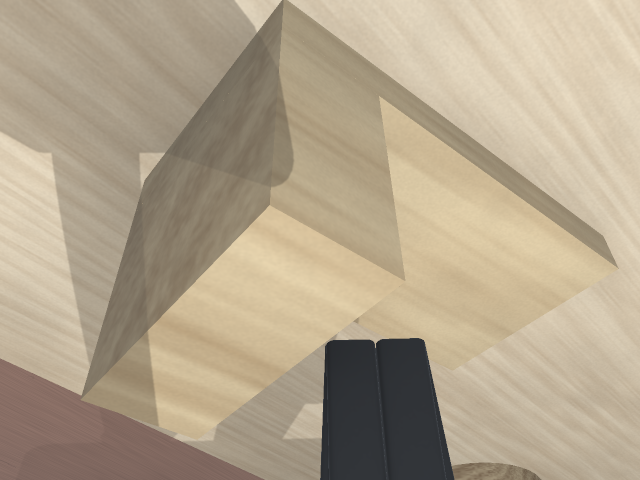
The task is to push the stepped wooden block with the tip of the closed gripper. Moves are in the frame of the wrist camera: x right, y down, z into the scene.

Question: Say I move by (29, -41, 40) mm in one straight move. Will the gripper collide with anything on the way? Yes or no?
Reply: Yes

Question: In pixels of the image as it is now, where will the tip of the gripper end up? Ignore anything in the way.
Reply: (472, 178)

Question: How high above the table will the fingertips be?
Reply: -3 mm

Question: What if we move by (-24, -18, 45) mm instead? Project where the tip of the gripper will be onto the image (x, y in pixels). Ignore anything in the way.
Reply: (270, 265)

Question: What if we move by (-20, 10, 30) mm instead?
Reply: (280, 381)
